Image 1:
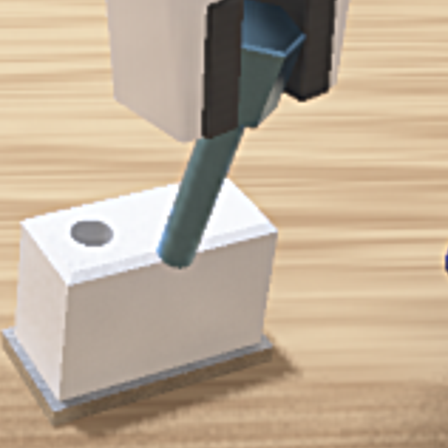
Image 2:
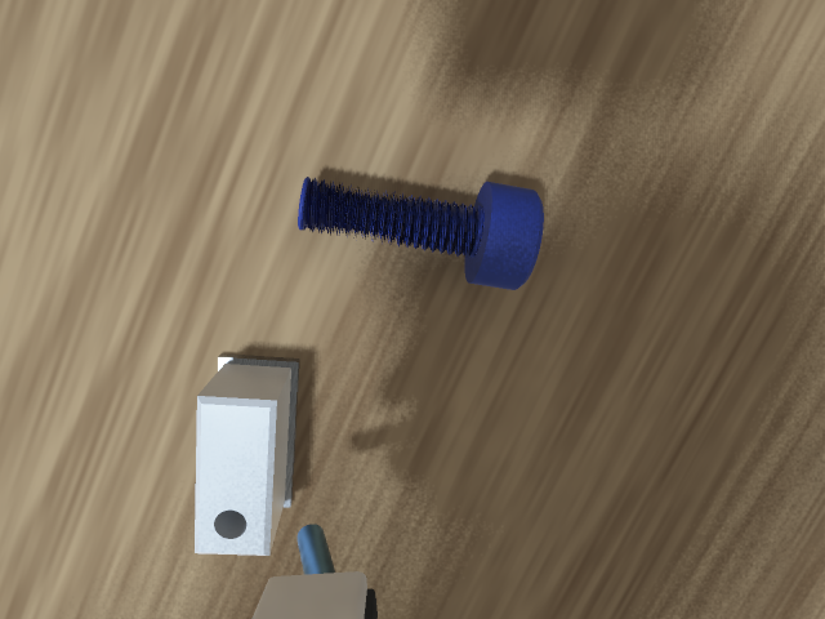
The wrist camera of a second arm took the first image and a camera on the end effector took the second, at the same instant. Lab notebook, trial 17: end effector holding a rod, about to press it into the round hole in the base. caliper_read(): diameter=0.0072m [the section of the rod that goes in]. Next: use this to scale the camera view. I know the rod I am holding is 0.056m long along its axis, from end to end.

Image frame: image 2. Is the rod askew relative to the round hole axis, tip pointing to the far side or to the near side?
far side
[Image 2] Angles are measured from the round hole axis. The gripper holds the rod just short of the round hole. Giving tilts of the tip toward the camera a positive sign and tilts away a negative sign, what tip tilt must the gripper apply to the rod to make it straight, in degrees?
+5°
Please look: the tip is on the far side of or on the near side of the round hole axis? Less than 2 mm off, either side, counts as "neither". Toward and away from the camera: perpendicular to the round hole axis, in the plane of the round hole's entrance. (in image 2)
near side
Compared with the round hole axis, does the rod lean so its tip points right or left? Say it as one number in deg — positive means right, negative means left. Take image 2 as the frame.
-13
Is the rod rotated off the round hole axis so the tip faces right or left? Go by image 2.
left
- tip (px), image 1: (175, 253)
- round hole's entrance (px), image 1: (91, 233)
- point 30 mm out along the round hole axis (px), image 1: (103, 105)
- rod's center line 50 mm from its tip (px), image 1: (251, 53)
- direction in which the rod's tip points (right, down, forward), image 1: [-0.18, 0.78, 0.60]
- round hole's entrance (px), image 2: (230, 524)
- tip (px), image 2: (310, 536)
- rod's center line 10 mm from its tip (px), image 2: (316, 558)
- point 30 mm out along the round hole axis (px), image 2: (198, 600)
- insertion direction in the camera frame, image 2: [-0.08, -0.20, 0.98]
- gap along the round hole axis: 11 mm
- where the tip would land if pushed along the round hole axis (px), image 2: (314, 513)
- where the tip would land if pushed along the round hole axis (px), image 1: (169, 299)
